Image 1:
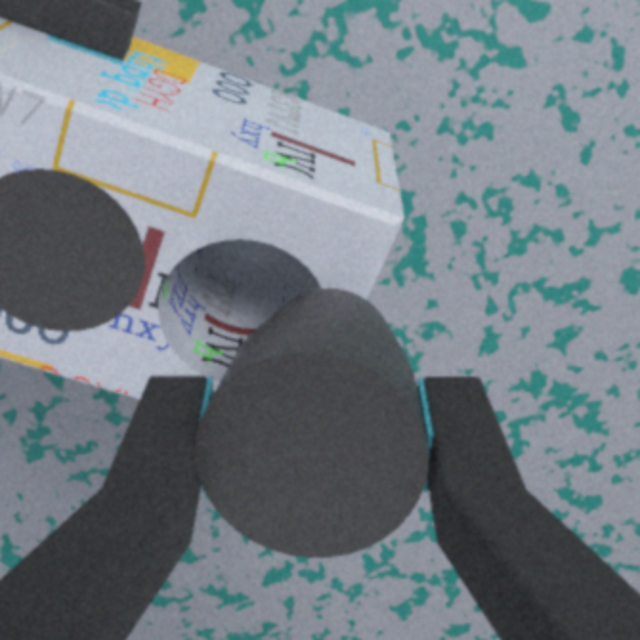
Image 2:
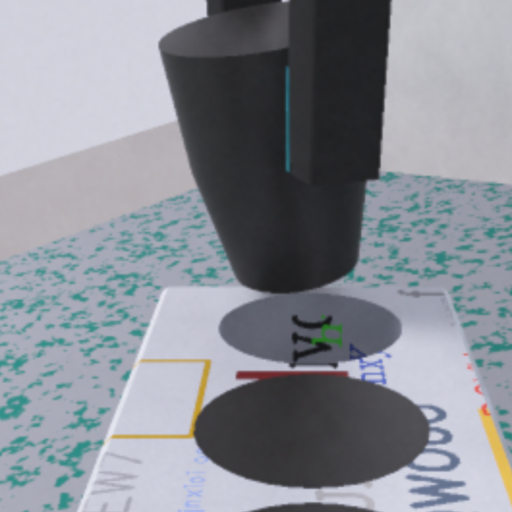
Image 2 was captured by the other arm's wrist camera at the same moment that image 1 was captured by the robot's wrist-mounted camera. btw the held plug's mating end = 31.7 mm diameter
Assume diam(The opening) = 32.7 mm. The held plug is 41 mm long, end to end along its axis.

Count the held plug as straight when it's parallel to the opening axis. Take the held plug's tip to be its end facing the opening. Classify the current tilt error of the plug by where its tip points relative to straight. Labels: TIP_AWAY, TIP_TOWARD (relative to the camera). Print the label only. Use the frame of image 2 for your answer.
TIP_AWAY

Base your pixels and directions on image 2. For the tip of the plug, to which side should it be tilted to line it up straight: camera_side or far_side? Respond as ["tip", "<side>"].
["tip", "camera_side"]

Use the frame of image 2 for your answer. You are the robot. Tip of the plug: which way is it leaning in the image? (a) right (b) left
a

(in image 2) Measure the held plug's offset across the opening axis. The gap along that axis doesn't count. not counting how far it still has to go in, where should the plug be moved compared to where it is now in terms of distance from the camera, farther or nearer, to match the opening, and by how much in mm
nearer, 17 mm

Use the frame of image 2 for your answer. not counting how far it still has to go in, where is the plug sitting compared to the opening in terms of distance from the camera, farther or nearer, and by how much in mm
farther, 17 mm

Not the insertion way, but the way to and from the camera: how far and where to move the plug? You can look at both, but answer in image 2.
17 mm closer to the camera

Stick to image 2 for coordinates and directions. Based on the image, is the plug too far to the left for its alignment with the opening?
Yes

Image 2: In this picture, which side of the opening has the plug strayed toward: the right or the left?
It has strayed toward the left.

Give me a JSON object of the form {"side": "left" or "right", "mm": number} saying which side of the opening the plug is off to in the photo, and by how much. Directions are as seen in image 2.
{"side": "left", "mm": 3}
